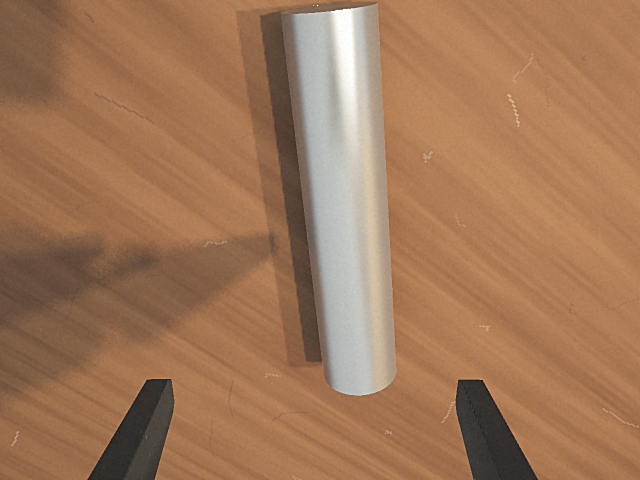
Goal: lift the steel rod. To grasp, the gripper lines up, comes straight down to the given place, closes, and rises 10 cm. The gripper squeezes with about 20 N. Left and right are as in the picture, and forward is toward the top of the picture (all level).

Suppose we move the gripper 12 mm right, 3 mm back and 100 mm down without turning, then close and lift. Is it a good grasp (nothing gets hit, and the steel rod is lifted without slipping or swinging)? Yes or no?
Yes

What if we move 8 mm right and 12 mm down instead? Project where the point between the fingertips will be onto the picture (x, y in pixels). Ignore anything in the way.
(351, 354)
